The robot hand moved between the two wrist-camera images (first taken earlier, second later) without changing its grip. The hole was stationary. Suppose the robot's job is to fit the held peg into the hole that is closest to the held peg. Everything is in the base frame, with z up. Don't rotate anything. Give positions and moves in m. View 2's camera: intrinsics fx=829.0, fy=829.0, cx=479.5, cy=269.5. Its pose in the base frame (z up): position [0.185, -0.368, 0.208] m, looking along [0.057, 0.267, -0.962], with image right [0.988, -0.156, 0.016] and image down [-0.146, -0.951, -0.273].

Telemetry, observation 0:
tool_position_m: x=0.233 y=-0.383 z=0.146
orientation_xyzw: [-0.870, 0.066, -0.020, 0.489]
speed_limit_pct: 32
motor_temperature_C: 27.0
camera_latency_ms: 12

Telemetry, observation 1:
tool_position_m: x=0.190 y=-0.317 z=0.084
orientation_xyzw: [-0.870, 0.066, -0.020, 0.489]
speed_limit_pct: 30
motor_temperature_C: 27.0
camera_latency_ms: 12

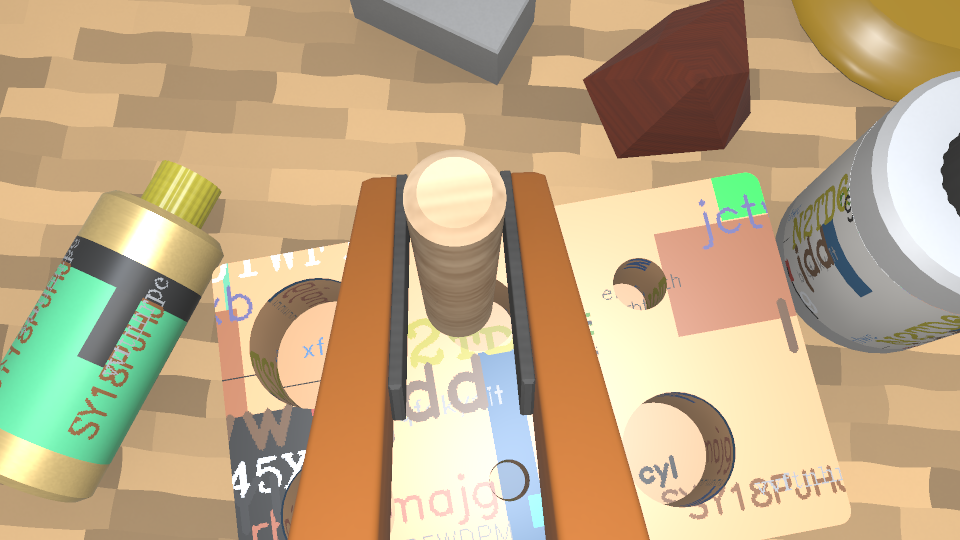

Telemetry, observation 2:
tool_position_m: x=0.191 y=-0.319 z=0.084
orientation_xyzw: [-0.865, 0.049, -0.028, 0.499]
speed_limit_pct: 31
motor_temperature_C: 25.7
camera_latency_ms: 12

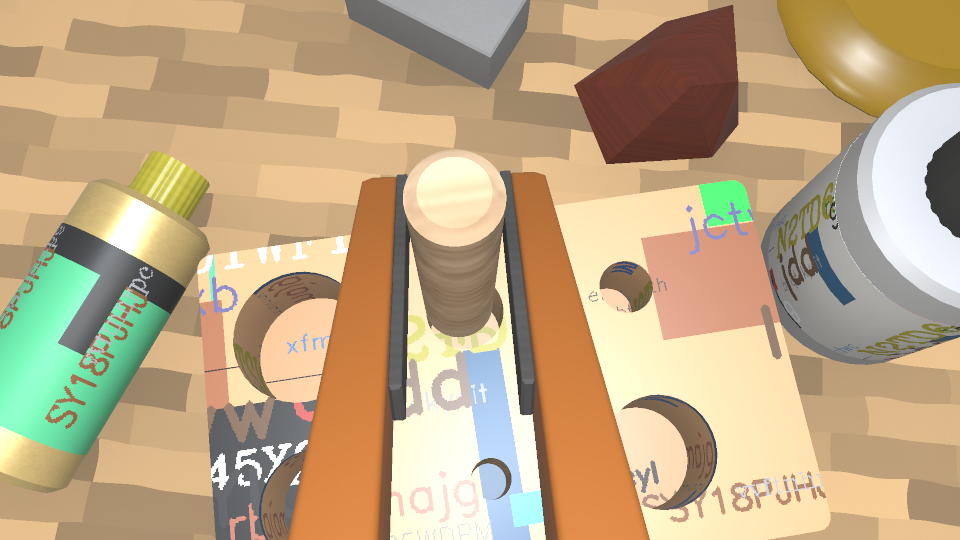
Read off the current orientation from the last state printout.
[-0.865, 0.049, -0.028, 0.499]
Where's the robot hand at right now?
x=0.191 y=-0.319 z=0.084
